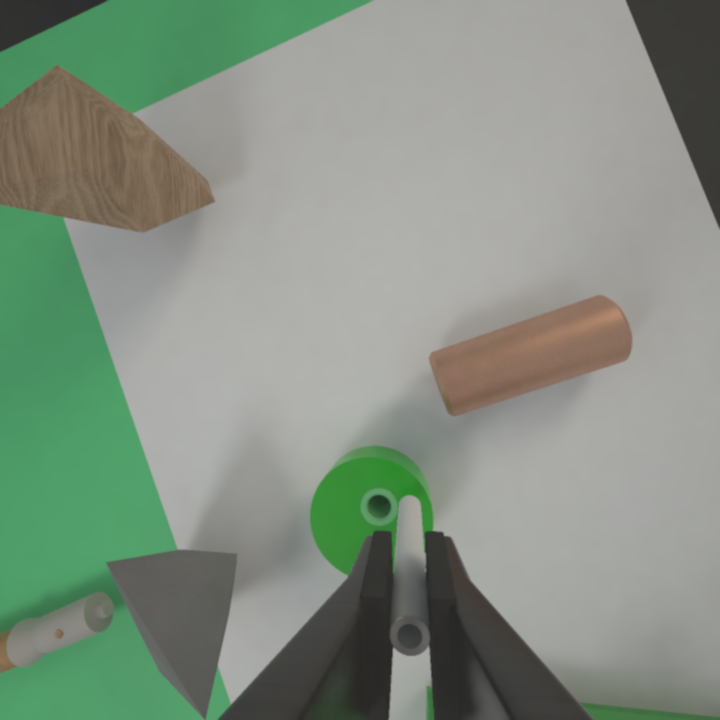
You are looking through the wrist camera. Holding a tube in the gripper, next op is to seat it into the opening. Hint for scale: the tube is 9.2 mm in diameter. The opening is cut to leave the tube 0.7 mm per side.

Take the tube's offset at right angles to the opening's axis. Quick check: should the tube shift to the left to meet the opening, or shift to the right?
It should shift to the left.
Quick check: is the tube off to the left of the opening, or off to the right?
It's off to the right.
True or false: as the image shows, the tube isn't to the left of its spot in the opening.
True
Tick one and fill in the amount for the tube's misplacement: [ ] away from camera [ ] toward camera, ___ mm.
Toward camera, 5.1 mm
